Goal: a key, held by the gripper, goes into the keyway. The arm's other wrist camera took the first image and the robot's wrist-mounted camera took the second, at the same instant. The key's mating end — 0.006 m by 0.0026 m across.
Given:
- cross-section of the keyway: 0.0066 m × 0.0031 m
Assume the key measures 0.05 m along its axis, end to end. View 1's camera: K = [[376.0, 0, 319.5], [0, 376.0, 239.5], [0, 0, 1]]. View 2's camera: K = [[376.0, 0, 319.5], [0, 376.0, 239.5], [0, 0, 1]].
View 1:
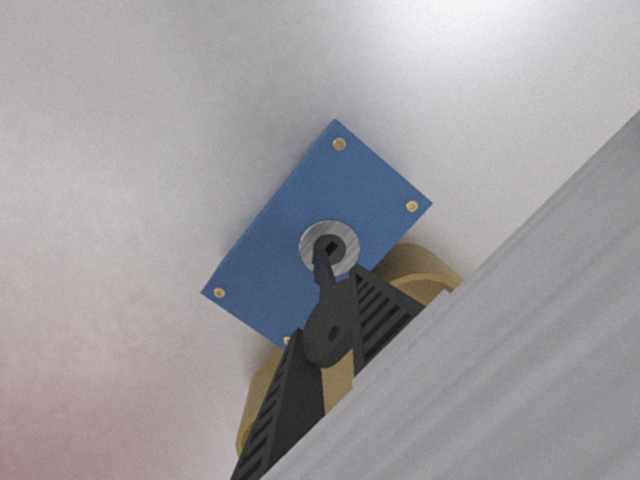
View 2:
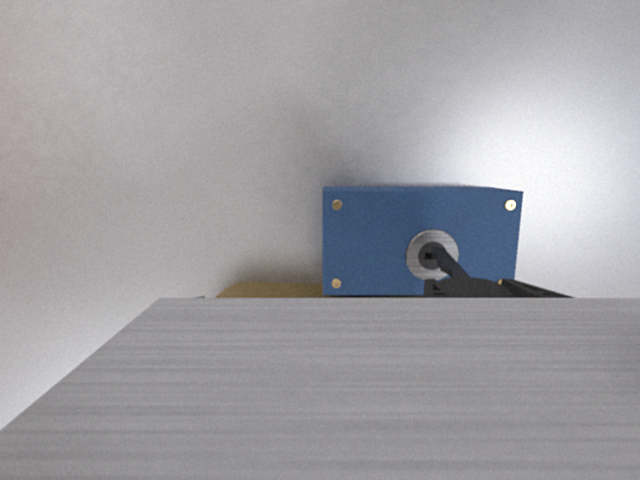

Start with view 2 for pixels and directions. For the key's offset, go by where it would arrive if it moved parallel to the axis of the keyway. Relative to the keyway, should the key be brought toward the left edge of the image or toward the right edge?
It should be brought toward the right edge.

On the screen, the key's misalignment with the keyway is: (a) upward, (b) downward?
(a) upward

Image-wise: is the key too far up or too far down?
Too far up

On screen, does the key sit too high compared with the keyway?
Yes

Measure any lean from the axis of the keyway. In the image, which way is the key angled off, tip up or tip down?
Tip up
